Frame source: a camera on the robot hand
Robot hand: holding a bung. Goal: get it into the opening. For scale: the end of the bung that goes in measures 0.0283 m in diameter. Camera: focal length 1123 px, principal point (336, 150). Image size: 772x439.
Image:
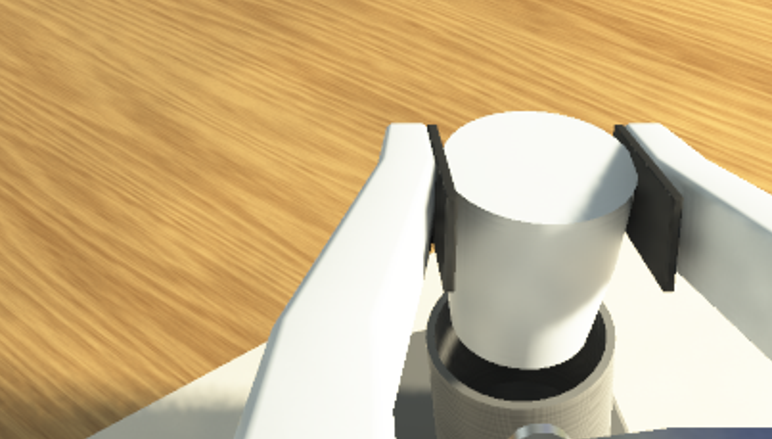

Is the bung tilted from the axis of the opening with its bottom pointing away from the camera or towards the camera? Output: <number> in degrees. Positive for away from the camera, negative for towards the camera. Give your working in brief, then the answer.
If it were straight, the bung would be seen about 41° from end-on
It's seen about 47° from end-on
Its upper end leans 47 - 41 = 6° away from the camera, so its bottom points towards the camera
Answer: -6

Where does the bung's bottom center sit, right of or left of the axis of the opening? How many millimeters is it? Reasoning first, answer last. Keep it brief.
Bottom at (519, 319), opening at (519, 332)
Gap along the axis ≈ 3.0 mm
Pushed straight in, it lands at (519, 331)
Its miss has a component of 0.1 px right
Scale that way ≈ 5.87 px/mm
Offset = 0.1 / 5.87 = 0.0 mm
Answer: 0.0 mm

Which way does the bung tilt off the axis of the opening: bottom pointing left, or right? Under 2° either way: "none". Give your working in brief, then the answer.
Bottom at (519, 319)
30 mm back along its center line: (536, 177)
If it were straight, that would be at (515, 190)
The difference has a component of 21.7 px right
At about 6.56 px/mm, that's 21.7 / 6.56 = 3.3 mm
Its upper end leans asin(3.3 / 30) = 6° that way, so its bottom points left
Answer: Left
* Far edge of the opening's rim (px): (517, 269)
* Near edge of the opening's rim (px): (521, 401)
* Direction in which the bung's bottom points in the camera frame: [0.00, 0.82, 0.57]
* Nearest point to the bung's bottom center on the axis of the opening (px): (519, 320)
